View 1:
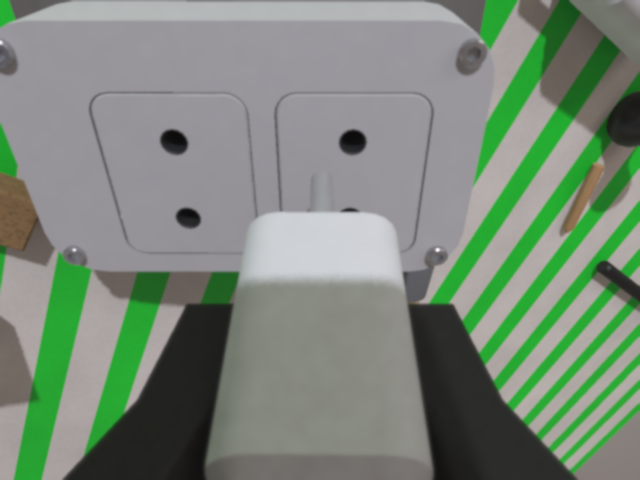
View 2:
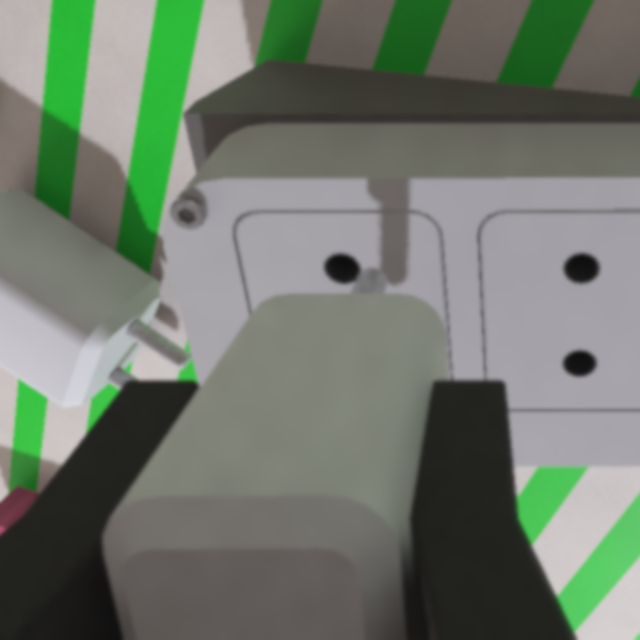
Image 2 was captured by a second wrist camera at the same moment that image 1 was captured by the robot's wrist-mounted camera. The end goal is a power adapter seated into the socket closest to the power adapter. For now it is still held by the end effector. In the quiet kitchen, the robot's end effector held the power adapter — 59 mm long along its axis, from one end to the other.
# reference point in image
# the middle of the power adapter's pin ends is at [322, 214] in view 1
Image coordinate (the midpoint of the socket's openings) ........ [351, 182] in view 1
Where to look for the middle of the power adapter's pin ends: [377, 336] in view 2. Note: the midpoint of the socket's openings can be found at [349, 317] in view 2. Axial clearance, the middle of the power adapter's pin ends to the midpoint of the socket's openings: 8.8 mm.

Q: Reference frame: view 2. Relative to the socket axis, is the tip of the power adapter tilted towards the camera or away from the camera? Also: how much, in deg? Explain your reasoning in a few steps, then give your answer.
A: If it were straight, the power adapter would be seen about 39° from end-on
It's seen about 31° from end-on
Its tail end leans 39 - 31 = 8° towards the camera, so its tip points away from the camera
Final answer: 8° away
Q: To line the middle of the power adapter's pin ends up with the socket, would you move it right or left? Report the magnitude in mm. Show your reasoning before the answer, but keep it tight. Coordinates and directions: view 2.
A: Tip at [377, 336], socket at [349, 317]
Gap along the axis ≈ 8.8 mm
Pushed straight in, it lands at [387, 302]
Its miss has a component of 31.7 px right
Scale that way ≈ 6.27 px/mm
Offset = 31.7 / 6.27 = 5.1 mm
Final answer: 5.1 mm left
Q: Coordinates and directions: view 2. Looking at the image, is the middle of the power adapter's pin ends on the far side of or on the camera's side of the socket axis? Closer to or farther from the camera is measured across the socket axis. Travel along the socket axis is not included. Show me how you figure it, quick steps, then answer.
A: View 2: tip at [377, 336], socket at [349, 317]
View 1: tip at [322, 214], socket at [351, 182]
Let g be the gap along the axis, d the offset away from view 2's camera, and s the offset to the right in view 2
s ≈ 5.1 mm
In view 2 it looks 1.4 mm out along the axis: 0.62 g + 0.79 d - 0.02 s = 1.4
In view 1 it looks 6.1 mm out along the axis: 0.48 g - 0.78 d - 0.4 s = 6.1
Solving: g = 8.8 mm, d = -5.0 mm
Final answer: camera's side
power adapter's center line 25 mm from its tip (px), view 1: [321, 309]
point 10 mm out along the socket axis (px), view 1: [353, 205]
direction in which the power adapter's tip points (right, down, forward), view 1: [0.01, -0.69, 0.72]
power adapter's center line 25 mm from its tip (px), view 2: [341, 434]
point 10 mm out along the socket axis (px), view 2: [336, 356]
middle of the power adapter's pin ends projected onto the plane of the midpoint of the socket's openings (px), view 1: [322, 194]
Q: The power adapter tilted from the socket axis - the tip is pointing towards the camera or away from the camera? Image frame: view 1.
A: towards
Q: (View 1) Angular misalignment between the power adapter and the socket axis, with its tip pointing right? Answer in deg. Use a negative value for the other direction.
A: 1
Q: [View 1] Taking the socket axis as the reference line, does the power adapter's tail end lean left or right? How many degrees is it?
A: 1° left
